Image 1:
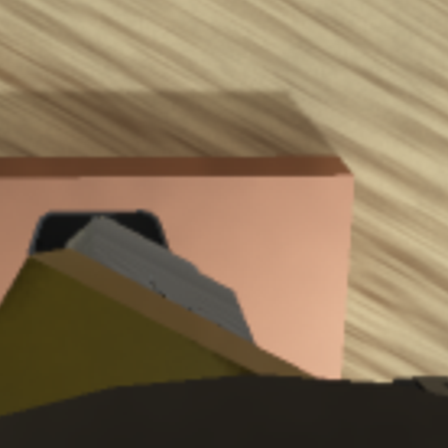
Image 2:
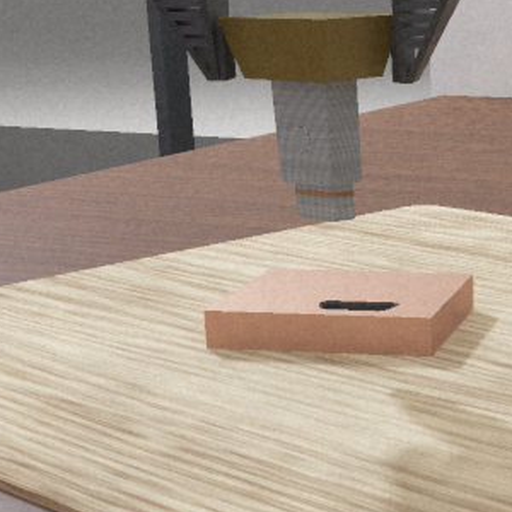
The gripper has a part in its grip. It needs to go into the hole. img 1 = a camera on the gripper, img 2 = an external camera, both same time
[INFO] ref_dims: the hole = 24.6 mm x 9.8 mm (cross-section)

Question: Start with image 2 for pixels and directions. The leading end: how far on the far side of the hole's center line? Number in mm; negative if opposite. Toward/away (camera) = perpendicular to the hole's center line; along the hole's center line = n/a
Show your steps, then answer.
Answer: Image 2: leading end at (324, 217), hole at (356, 305)
Image 1: leading end at (138, 258), hole at (99, 240)
Let g be the gap along the axis, d the offset away from image 2's camera, and s the offset to the right in image 2
s ≈ -8.6 mm
In image 2 it looks 27.7 mm out along the axis: 0.97 g + 0.24 d = 27.7
In image 1 it looks 2.6 mm out along the axis: 0.36 g + 0.88 d + 0.3 s = 2.6
Solving: g = 30.2 mm, d = -6.4 mm
So: -6.4
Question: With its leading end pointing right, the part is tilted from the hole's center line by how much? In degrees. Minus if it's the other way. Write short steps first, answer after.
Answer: Leading end at (324, 217)
50 mm back along its center line: (311, 52)
If it were straight, that would be at (315, 52)
The difference has a component of 3.8 px left
At about 3.4 px/mm, that's 3.8 / 3.4 = 1.1 mm
Its back end leans asin(1.1 / 50) = 1° that way, so its leading end points right
So: 1
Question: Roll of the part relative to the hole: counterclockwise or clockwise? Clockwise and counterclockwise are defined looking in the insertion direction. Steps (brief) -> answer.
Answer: Across its leading end, its midline runs from (316, 219) to (332, 216)
Matched to the hole, that would run from (321, 219) to (327, 215)
So it's rolled about 30° clockwise
So: Clockwise
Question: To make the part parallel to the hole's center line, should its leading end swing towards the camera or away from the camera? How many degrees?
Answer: 0°
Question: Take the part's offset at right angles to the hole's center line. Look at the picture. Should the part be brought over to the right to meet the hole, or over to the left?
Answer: right
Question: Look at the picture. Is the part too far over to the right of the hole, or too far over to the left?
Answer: left
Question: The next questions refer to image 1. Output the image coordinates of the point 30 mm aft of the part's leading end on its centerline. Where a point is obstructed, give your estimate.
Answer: (152, 352)
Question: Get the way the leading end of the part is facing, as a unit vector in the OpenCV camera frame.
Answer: [-0.06, -0.28, 0.96]
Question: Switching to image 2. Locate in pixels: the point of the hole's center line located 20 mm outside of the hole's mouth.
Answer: (353, 244)
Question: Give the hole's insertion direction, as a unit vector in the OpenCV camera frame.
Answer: [0.00, 0.96, 0.29]
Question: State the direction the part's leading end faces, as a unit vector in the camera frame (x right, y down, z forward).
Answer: [0.02, 0.96, 0.28]
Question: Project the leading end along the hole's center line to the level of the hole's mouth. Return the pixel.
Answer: (329, 311)
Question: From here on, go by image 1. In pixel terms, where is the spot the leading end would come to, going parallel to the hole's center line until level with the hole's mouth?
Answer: (133, 194)
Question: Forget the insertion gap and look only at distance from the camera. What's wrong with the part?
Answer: Too close to the camera.
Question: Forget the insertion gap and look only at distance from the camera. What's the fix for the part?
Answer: Move it away from the camera.
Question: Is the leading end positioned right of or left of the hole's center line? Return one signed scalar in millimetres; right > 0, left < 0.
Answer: 6.5
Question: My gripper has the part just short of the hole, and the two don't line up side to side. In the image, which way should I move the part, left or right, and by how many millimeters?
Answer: Left, 6.5 mm
